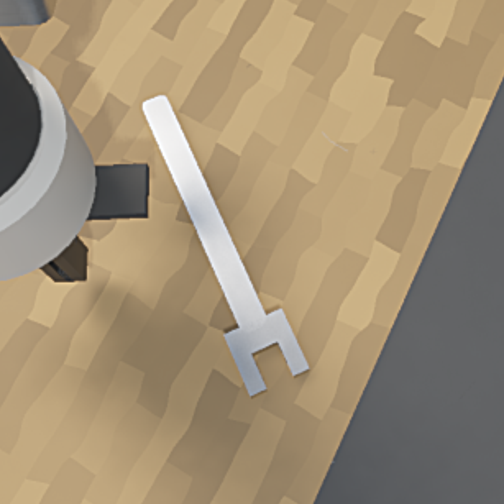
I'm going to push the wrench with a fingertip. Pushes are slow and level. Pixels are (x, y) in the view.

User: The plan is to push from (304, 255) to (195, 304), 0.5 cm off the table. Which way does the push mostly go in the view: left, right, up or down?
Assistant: left

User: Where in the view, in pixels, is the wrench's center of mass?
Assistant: (218, 246)

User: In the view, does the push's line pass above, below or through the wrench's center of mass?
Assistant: Below it

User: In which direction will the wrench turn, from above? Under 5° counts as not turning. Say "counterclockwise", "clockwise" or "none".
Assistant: clockwise
